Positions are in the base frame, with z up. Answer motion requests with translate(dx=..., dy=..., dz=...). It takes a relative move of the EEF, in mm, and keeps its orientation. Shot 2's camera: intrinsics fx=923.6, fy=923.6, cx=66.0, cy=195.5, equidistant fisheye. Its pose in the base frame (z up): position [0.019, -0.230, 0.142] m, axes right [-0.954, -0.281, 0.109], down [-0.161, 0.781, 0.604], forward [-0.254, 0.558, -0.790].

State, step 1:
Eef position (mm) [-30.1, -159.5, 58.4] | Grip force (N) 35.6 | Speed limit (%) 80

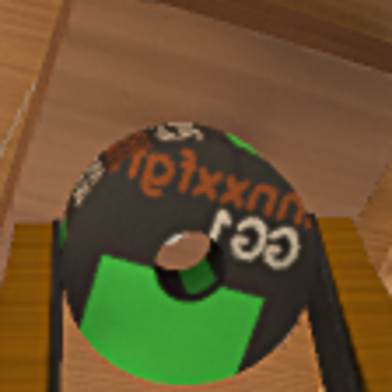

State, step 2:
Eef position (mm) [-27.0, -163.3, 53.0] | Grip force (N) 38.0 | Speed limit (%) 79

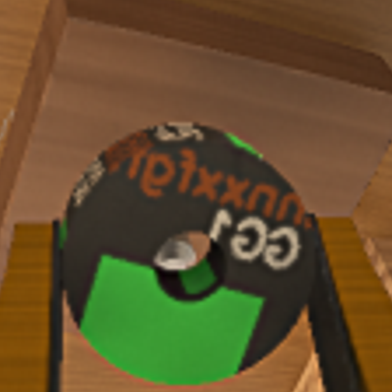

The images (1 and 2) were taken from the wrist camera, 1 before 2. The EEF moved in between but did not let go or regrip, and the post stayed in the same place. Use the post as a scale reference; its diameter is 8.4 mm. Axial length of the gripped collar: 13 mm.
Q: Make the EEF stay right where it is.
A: translate(dx=0.0, dy=0.0, dz=0.0)
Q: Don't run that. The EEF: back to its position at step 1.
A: translate(dx=-3.1, dy=3.8, dz=5.4)
